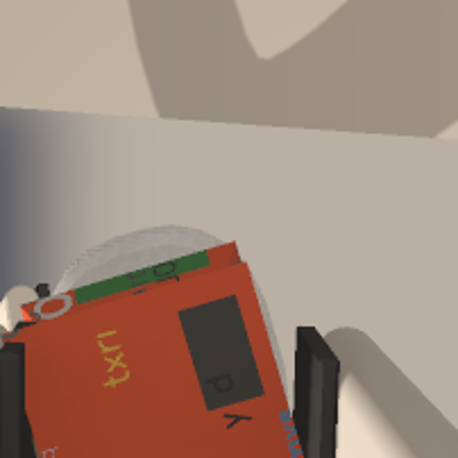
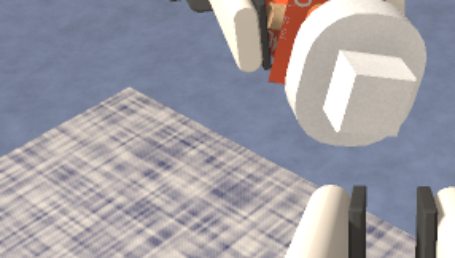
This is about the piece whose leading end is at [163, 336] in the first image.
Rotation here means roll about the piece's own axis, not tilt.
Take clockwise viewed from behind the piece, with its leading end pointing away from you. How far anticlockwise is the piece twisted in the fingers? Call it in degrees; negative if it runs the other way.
18

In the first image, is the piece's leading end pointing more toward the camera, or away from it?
Away

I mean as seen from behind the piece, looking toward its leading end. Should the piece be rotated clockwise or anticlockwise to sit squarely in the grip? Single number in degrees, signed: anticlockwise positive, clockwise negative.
-18

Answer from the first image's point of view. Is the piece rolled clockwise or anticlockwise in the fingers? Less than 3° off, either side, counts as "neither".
Anticlockwise

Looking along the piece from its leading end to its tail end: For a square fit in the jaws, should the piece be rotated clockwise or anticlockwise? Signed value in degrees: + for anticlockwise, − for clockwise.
18
